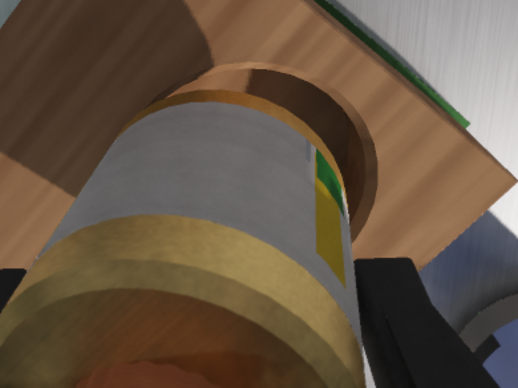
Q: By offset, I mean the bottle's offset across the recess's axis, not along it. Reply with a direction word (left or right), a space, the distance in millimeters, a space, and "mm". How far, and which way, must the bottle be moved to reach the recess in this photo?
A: right 5 mm
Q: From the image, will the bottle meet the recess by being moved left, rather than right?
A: No
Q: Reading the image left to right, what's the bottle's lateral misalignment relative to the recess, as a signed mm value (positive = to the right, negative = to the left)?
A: -5 mm
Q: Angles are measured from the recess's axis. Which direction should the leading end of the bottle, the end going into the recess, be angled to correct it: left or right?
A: left
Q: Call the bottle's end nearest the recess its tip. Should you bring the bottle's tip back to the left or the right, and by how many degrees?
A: The left, 11°
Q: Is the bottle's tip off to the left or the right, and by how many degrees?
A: The right, 11°
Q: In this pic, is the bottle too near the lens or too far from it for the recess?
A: Too near
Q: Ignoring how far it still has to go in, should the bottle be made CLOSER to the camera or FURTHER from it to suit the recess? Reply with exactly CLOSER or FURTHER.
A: FURTHER
